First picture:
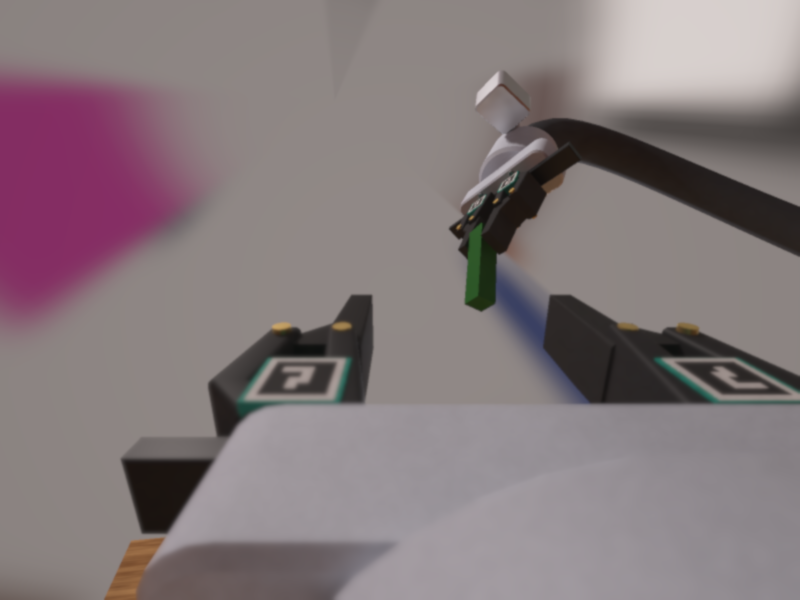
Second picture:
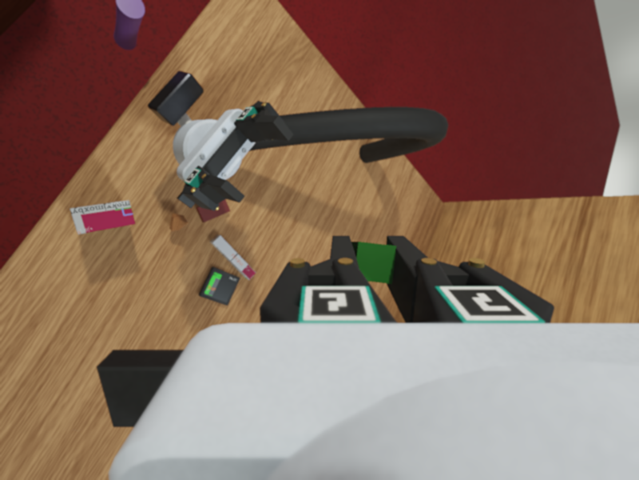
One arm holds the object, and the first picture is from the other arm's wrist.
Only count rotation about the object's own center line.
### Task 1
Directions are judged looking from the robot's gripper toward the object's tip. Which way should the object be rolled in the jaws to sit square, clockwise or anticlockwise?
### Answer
Anticlockwise
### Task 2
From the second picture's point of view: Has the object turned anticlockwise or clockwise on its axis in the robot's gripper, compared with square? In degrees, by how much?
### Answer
7° clockwise
